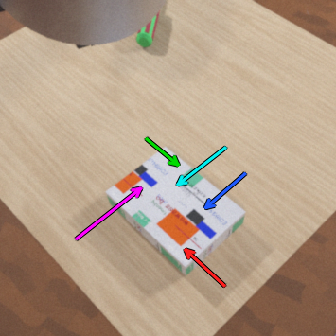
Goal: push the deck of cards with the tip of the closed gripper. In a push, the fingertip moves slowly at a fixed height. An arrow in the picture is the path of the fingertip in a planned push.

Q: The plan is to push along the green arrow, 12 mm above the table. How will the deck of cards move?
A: It slides, and turns clockwise by about 20° (seen from above).
